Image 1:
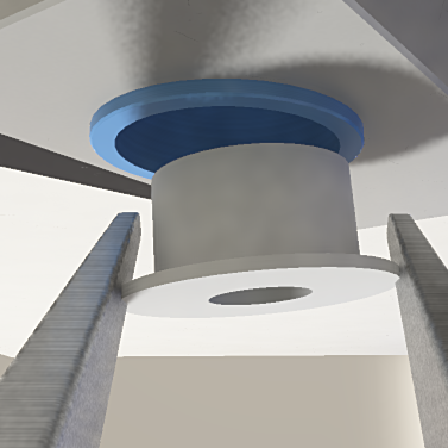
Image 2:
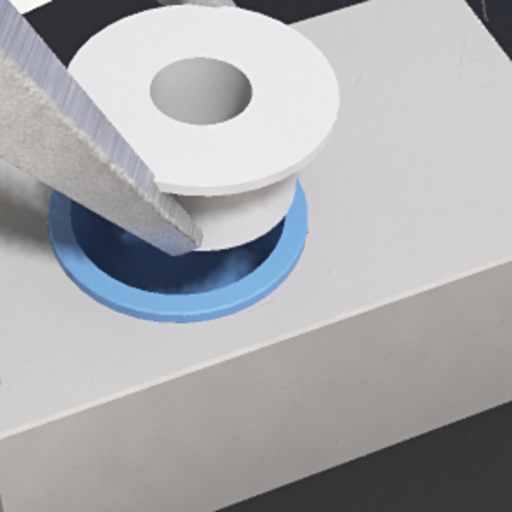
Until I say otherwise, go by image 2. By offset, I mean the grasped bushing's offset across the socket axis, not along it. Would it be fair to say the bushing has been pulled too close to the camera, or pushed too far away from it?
pushed
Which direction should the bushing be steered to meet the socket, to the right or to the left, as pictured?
It should be steered to the left.
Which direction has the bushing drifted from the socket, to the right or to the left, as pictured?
It has drifted to the right.
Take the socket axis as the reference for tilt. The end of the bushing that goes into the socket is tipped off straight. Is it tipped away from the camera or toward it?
toward
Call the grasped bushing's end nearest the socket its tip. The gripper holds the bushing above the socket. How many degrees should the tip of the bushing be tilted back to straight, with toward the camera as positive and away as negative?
-4°
